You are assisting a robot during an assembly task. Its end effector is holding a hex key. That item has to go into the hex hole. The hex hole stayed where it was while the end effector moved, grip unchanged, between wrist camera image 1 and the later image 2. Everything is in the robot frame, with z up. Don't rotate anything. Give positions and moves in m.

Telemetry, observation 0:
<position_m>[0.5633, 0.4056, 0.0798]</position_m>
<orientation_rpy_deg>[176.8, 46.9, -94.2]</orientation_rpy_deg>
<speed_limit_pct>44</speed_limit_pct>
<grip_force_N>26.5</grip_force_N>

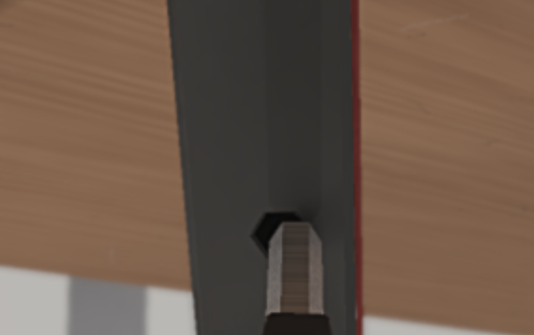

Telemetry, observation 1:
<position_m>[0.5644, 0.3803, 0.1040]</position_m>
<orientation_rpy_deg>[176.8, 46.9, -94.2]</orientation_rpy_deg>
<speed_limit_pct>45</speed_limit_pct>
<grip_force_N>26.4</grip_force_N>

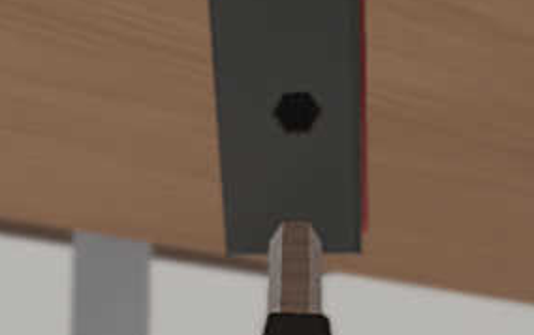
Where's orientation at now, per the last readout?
[176.8, 46.9, -94.2]
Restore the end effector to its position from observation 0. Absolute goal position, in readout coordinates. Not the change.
[0.5633, 0.4056, 0.0798]
